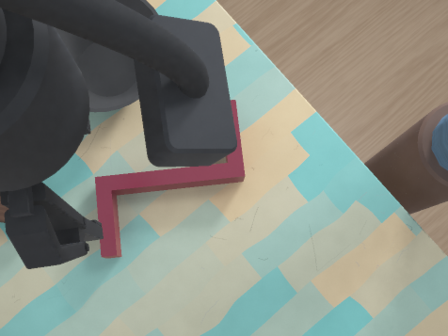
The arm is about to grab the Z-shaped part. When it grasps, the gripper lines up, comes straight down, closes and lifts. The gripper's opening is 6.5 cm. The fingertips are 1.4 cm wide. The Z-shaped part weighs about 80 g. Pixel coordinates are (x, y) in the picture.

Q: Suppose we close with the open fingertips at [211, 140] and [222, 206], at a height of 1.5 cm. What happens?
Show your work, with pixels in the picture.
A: Way in: clear.
The fingers overlap it by 0.9 cm from their tips.
Width at the pads: 1.4 cm
Once gripped, the pads press on it head-on.
Weight: about 80 g
Center of mass: [171, 179], 4.5 cm horizontally from the middle of where it's gripped
The pads can hold that.
Answer: It's held firmly, and lifts cleanly.
